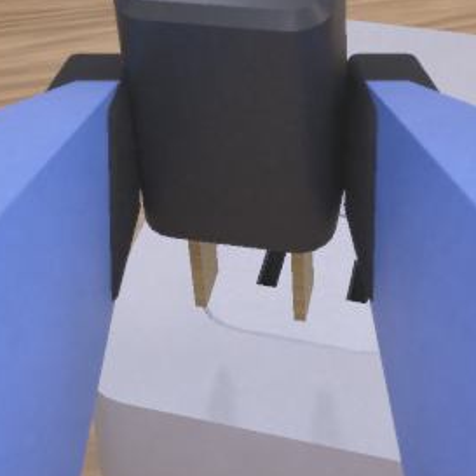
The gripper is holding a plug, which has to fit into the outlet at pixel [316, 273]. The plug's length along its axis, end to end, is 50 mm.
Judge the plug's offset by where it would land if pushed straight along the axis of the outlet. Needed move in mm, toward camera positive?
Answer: -11.3 mm

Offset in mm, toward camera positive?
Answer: 11.3 mm

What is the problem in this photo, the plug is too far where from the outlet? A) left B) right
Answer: A

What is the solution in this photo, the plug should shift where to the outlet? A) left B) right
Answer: B

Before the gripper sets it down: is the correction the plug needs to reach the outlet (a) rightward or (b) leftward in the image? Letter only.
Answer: a

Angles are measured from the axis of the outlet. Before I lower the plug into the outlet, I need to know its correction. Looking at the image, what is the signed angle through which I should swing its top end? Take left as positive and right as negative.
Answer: -2°

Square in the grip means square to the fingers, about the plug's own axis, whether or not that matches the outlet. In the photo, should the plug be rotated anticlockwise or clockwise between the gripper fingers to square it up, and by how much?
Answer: It should be rotated 13° anticlockwise between the fingers.

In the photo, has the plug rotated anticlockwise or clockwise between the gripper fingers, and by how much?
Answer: It has rotated 13° clockwise between the fingers.
